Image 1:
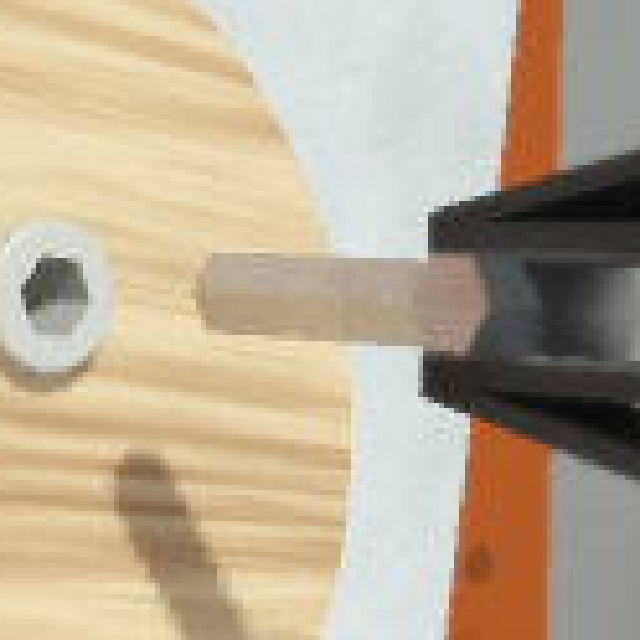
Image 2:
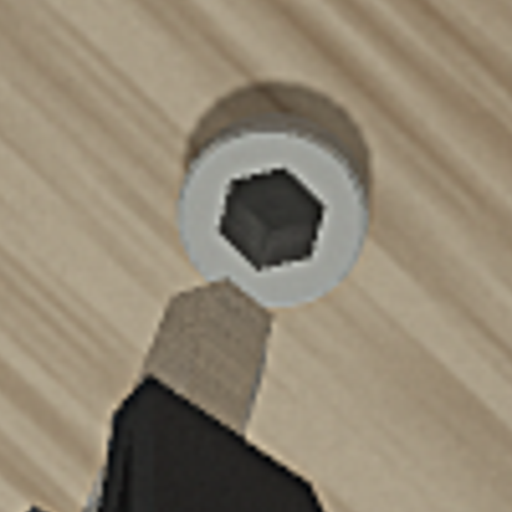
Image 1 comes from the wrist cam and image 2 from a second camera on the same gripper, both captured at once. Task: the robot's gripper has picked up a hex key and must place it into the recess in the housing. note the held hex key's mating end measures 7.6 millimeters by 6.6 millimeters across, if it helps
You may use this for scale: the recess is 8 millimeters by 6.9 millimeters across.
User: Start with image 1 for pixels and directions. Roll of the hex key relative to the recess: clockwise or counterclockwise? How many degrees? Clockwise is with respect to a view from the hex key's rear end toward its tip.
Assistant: 5° counterclockwise
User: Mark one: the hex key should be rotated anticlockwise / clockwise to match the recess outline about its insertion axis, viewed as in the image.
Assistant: clockwise
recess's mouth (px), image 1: (55, 297)
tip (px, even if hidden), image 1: (223, 293)
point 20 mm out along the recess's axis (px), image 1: (208, 304)
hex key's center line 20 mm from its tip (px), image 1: (397, 302)
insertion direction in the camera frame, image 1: [-0.71, -0.04, 0.70]
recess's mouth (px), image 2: (271, 219)
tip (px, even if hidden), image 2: (218, 330)
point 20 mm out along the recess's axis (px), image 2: (236, 316)
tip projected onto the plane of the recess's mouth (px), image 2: (257, 226)
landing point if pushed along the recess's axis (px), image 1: (60, 285)
